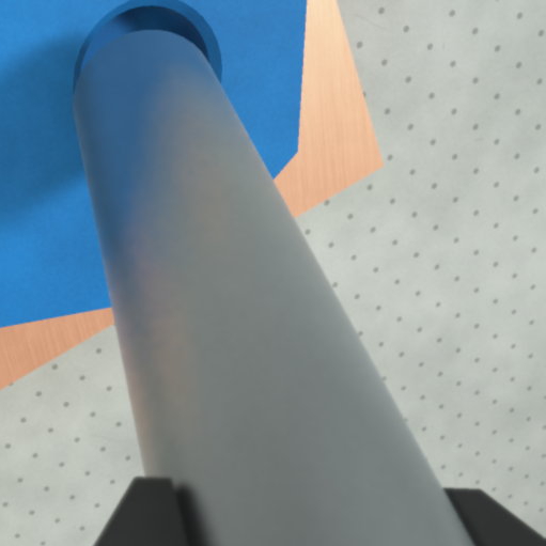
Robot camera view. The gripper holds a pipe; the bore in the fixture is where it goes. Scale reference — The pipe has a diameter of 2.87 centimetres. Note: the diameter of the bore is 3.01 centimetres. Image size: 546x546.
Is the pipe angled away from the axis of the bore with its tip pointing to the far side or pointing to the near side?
far side

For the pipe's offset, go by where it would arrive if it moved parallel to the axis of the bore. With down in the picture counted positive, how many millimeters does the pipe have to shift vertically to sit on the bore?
-4.0 mm

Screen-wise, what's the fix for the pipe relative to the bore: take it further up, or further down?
Take it further up on the screen.

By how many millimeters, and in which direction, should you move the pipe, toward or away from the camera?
4.6 mm away from the camera

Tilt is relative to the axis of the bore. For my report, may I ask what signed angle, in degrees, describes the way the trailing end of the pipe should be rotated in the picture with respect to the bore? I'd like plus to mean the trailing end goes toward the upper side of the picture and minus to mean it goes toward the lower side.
+17°
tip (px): (143, 100)
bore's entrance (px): (148, 80)
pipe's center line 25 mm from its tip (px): (165, 160)
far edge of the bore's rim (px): (204, 108)
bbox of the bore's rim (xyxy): [82, 6, 213, 149]
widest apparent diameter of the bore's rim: 146 px
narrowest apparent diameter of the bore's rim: 127 px
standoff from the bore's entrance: 13.3 mm
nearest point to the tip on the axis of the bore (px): (172, 91)
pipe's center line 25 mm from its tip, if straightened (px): (193, 127)
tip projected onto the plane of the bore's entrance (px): (122, 89)
